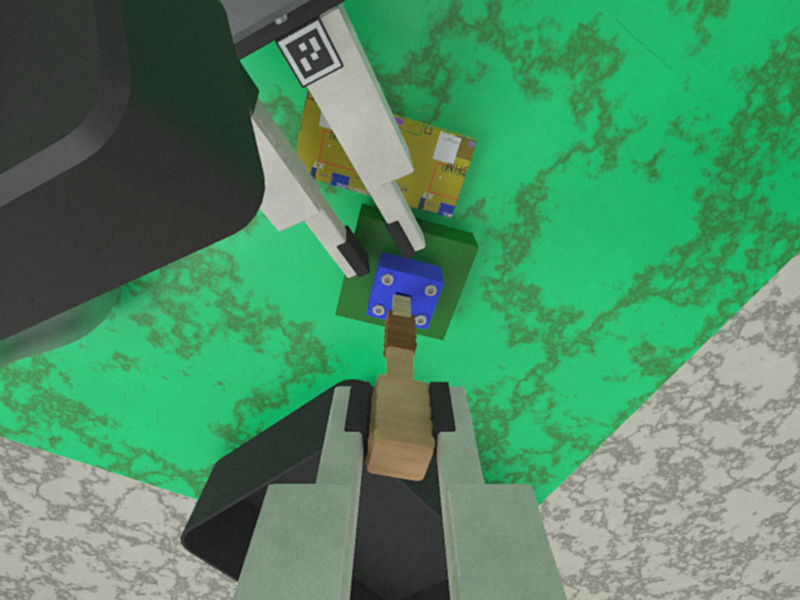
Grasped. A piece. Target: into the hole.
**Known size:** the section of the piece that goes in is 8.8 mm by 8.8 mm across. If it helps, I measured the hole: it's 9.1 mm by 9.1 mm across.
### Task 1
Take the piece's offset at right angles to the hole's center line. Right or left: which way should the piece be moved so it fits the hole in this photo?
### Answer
right
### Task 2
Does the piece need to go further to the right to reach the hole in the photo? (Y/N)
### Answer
Y
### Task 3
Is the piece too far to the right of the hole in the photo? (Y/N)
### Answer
N
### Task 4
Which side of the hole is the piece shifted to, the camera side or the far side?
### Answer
The camera side, 2 mm.
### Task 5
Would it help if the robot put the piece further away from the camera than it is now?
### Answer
Yes
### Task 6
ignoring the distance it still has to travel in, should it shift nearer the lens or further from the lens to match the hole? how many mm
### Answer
further from the lens, 2 mm
